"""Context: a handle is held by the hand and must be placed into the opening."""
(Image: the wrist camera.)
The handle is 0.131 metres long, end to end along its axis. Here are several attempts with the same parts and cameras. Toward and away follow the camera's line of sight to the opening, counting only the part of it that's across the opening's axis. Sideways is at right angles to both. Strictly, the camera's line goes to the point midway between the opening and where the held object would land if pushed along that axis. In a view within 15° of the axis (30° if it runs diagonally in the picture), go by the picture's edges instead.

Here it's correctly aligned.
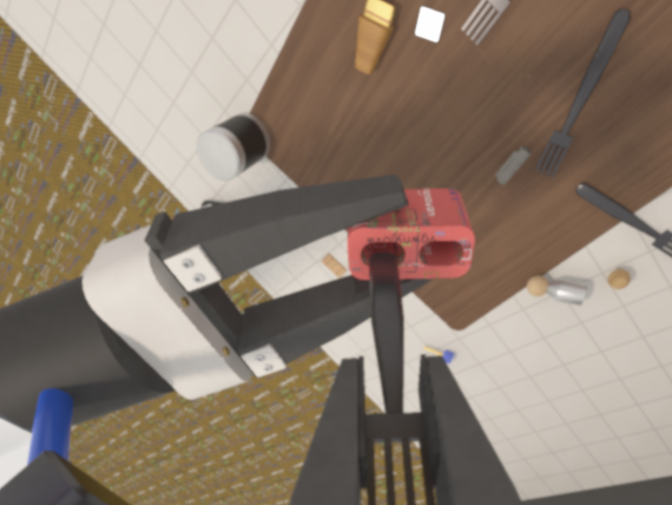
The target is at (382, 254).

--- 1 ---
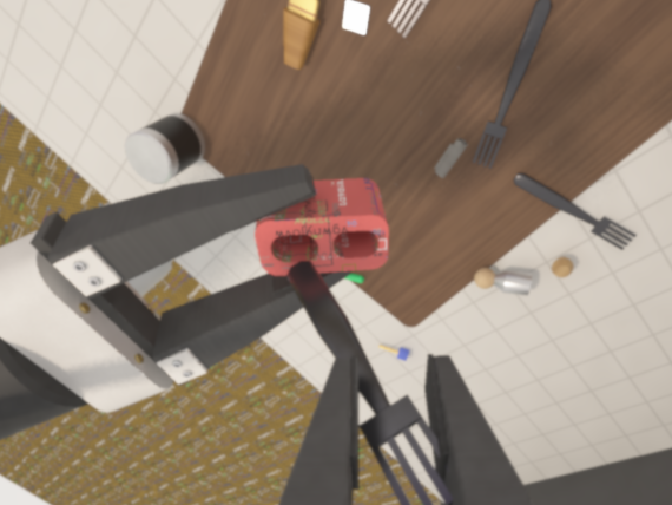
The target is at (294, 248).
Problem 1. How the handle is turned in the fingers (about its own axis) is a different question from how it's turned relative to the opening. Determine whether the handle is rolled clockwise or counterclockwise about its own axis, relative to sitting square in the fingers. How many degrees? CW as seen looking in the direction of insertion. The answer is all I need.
Counterclockwise, 21.9°
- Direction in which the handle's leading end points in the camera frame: [-0.41, -0.64, 0.65]

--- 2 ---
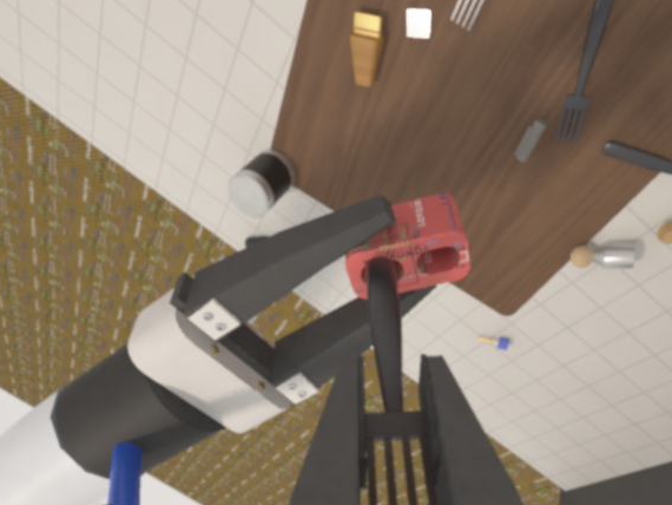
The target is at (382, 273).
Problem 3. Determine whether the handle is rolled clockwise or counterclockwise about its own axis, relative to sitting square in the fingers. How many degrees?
0.0°
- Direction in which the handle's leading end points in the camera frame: [-0.05, -0.69, 0.72]

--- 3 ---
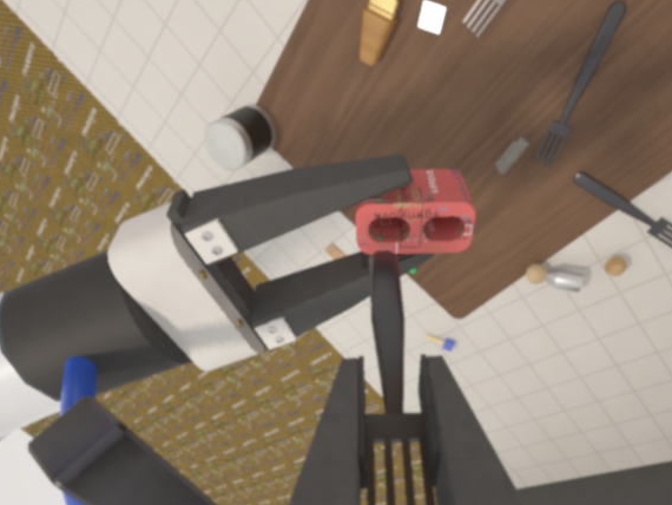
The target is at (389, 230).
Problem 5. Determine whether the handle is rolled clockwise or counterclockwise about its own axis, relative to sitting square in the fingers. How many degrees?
0.0°
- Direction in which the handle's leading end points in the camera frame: [-0.04, -0.72, 0.69]

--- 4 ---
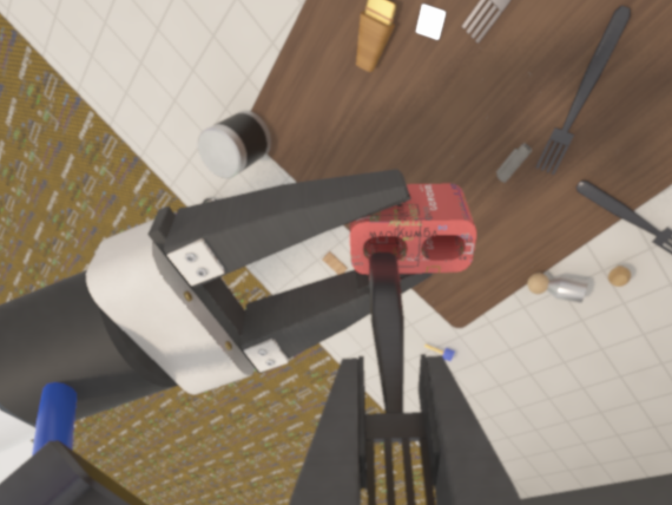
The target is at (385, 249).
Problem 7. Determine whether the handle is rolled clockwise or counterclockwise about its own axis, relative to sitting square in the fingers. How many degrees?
0.0°
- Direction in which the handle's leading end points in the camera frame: [-0.04, -0.71, 0.70]

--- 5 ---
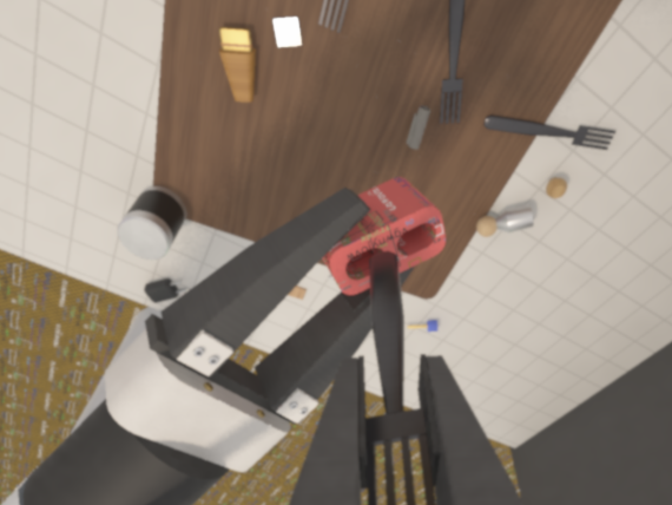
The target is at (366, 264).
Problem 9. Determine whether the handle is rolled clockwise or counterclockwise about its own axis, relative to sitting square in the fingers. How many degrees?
Counterclockwise, 13.2°
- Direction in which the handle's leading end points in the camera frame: [-0.04, -0.71, 0.70]

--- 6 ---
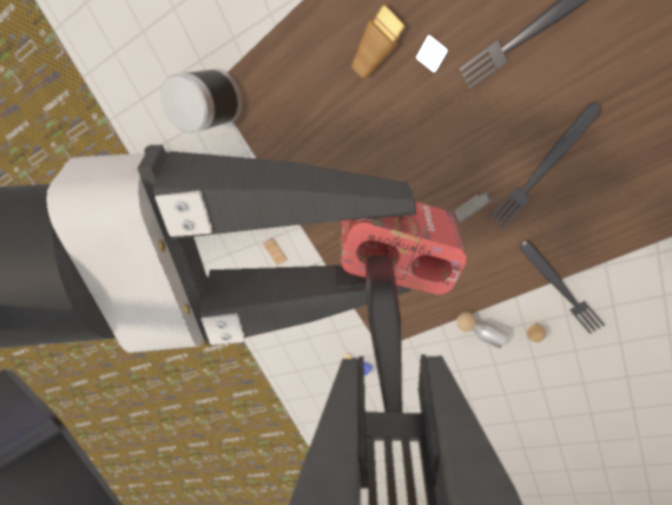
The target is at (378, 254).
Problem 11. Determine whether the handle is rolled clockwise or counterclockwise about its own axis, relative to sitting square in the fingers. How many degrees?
Clockwise, 6.1°
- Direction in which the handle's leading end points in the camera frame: [-0.06, -0.70, 0.72]

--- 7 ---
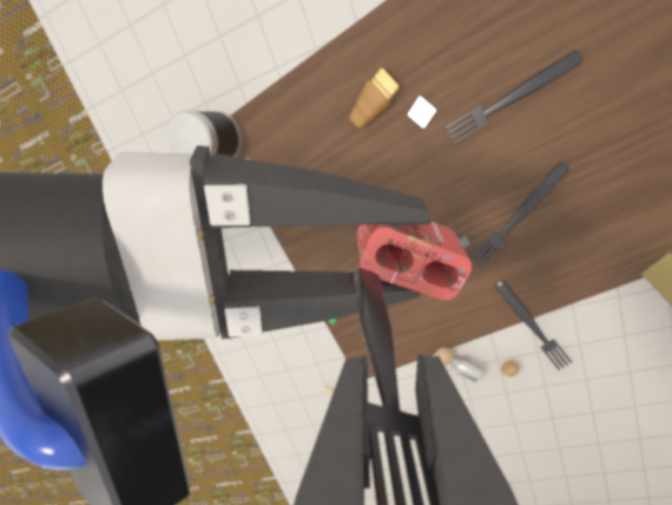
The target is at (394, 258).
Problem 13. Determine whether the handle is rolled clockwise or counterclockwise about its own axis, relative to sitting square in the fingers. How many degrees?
Clockwise, 25.3°
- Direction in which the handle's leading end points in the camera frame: [-0.11, -0.62, 0.77]
